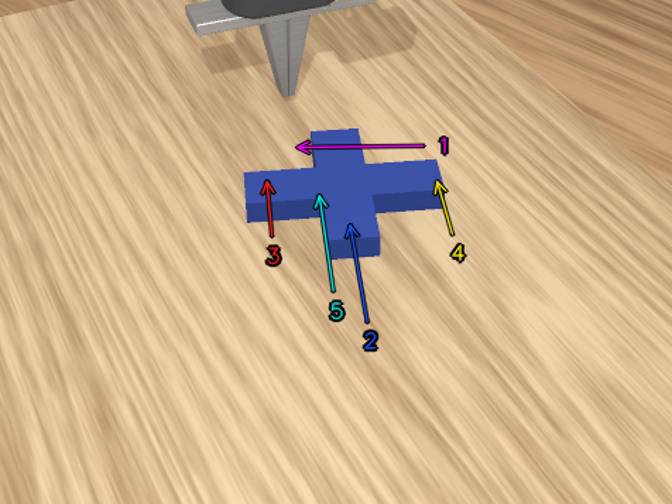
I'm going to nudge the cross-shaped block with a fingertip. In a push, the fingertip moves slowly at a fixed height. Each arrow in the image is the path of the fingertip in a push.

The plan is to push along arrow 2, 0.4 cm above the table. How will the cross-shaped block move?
It slides along with almost no turn.
